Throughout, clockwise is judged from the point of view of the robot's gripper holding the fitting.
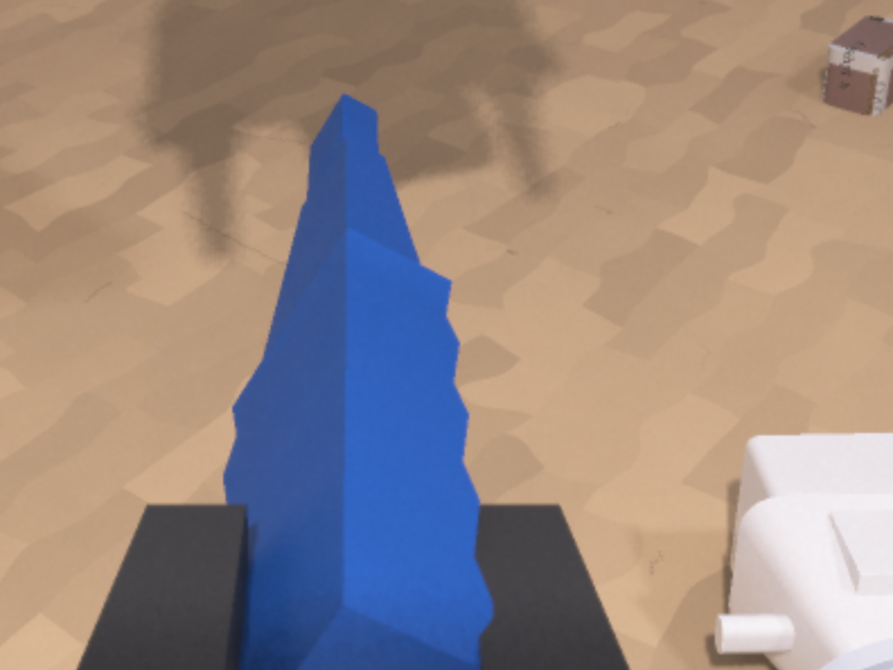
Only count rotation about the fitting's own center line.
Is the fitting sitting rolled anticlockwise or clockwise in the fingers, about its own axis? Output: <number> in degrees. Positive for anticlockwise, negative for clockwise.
-30
